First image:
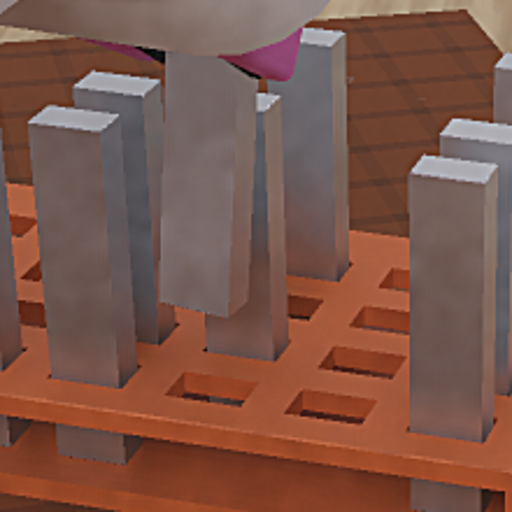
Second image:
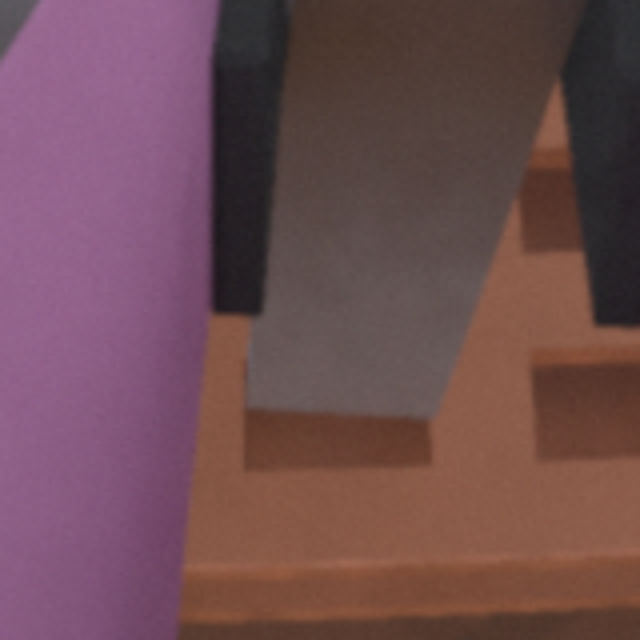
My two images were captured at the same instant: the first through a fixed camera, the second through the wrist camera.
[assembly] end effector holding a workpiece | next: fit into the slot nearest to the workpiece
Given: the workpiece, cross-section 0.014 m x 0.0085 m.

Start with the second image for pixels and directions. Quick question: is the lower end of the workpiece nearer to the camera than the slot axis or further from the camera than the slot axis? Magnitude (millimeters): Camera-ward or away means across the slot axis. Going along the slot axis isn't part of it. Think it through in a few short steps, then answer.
The second image: tip at (342, 360), slot at (336, 411)
The first image: tip at (203, 302), slot at (212, 388)
Let g be the gap along the axis, d the offset away from the second image's camera, and s the offset to the right in the second image
s ≈ 0.3 mm
In the second image it looks 3.9 mm out along the axis: 0.29 g + 0.96 d = 3.9
In the first image it looks 16.5 mm out along the axis: 0.87 g + 0.43 d - 0.23 s = 16.5
Solving: g = 20.0 mm, d = -2.0 mm
Answer: Nearer, 2.0 mm
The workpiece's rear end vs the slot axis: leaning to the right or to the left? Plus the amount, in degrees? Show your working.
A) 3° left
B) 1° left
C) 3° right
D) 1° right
Tip at (342, 360)
50 mm back along its center line: (418, 22)
If it were straight, that would be at (359, 64)
The difference has a component of 57.3 px to the right
At about 18.87 px/mm, that's 57.3 / 18.87 = 3.0 mm
Its rear end leans asin(3.0 / 50) = 3° that way, so its tip points to the left
Answer: C
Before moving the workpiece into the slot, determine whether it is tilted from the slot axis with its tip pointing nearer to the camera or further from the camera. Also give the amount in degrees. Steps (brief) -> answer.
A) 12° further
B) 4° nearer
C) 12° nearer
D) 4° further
If it were straight, the workpiece would be seen about 18° from end-on
It's seen about 22° from end-on
Its rear end leans 22 - 18 = 4° further from the camera, so its tip points nearer to the camera
Answer: B
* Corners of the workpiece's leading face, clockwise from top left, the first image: (158, 302), (179, 285), (247, 301), (227, 319)
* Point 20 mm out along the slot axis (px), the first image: (207, 297)
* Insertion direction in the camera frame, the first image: [-0.06, 0.88, 0.46]
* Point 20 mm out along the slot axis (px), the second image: (340, 335)
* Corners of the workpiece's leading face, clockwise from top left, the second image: (251, 301), (437, 312), (436, 419), (245, 408)
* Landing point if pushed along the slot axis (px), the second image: (338, 434)
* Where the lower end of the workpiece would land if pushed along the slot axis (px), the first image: (208, 393)
